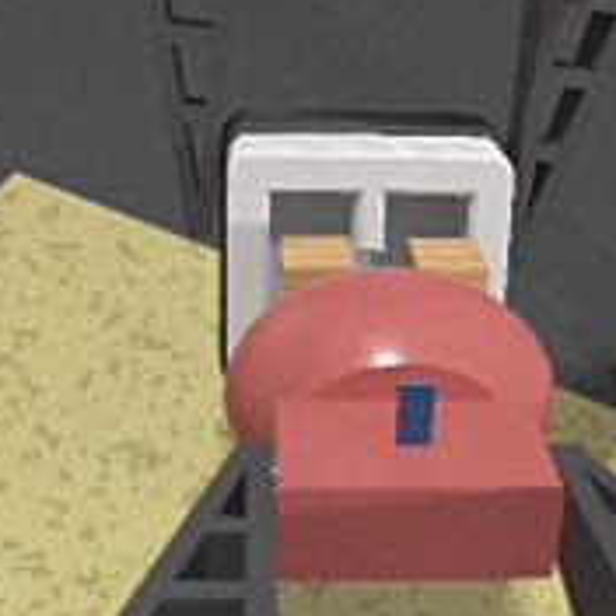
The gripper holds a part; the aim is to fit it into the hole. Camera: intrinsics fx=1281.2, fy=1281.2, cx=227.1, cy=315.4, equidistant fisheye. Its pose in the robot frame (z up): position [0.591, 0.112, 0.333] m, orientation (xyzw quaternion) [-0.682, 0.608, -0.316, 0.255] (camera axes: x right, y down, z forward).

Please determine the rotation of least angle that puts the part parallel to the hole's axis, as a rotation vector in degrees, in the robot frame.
[0, 0, 0]
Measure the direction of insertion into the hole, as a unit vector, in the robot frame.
[0.94, 0.00, -0.34]
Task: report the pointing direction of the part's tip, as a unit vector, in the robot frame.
[0.94, 0.00, -0.34]
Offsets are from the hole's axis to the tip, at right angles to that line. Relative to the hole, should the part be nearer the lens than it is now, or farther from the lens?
Farther
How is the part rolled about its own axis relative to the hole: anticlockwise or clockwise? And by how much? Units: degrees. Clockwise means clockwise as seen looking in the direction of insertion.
0°
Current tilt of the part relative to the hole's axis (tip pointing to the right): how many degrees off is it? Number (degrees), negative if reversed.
0
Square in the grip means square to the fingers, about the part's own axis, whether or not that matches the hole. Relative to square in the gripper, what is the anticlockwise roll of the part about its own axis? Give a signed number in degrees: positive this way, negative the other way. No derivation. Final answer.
0
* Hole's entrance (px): (367, 290)
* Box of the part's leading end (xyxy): [282, 237, 465, 404]
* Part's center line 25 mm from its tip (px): (390, 398)
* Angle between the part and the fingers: 0°
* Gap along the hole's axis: 16.4 mm
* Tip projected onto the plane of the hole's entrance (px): (363, 283)
